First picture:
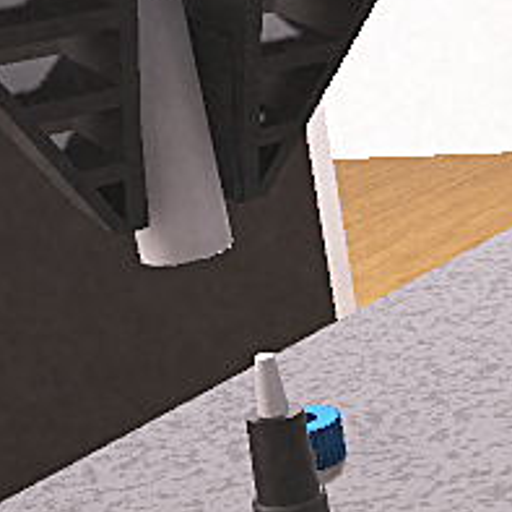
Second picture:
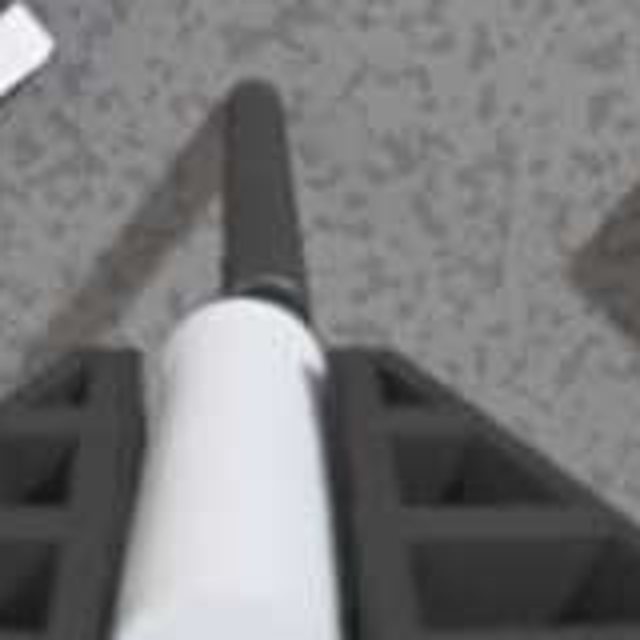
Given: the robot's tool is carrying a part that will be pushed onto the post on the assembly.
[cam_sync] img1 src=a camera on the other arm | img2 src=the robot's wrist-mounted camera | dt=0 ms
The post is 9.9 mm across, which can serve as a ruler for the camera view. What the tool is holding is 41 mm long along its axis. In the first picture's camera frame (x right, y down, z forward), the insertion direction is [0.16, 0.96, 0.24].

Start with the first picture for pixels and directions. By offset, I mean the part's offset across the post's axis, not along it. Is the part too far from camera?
Yes
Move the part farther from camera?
No
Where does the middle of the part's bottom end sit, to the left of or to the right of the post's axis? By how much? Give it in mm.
8.7 mm left
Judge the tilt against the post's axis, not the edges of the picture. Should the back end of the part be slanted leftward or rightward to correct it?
It should be slanted rightward.
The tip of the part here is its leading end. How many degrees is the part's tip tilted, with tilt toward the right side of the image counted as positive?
2°
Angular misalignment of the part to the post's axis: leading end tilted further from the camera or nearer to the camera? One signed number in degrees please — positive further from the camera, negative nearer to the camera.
1
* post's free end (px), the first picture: (264, 356)
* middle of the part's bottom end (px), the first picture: (187, 252)
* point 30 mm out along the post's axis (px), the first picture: (229, 159)
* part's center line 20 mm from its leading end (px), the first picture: (159, 124)
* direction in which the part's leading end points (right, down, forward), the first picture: [0.19, 0.95, 0.25]
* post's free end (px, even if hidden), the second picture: (271, 411)
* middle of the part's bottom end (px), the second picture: (241, 371)
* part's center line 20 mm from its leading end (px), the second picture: (234, 494)
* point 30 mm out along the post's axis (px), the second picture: (281, 584)
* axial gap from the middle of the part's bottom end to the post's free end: 15.5 mm
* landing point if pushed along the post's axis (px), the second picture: (240, 299)
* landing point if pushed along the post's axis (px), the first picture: (205, 348)
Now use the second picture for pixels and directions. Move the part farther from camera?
Yes
